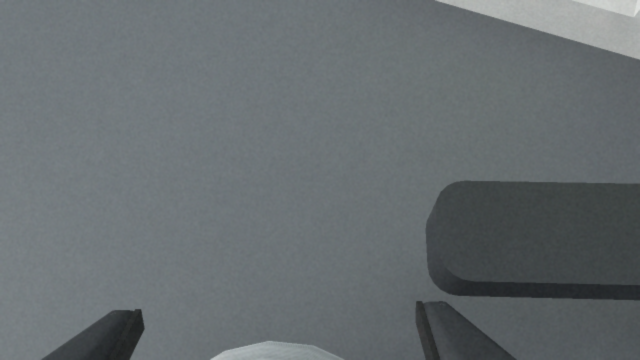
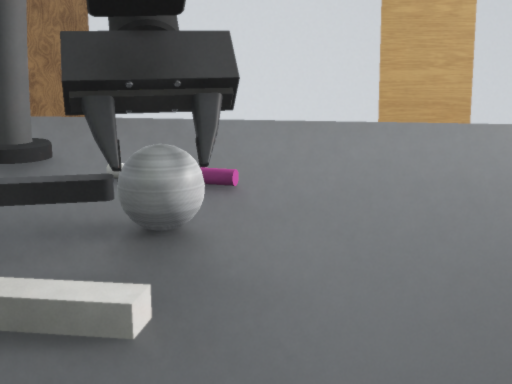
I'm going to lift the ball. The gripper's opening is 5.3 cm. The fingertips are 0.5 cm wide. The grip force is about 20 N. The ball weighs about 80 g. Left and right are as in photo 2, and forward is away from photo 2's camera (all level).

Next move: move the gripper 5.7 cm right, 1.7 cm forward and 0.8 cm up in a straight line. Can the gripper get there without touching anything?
Yes.
